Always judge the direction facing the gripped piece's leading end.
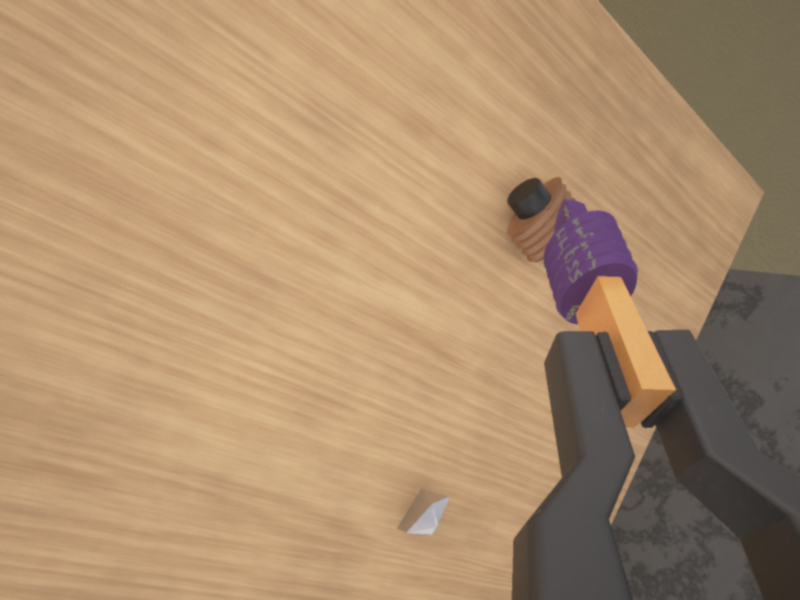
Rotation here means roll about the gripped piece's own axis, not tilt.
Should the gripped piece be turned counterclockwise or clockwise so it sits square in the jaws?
clockwise
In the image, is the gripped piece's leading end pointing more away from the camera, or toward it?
away
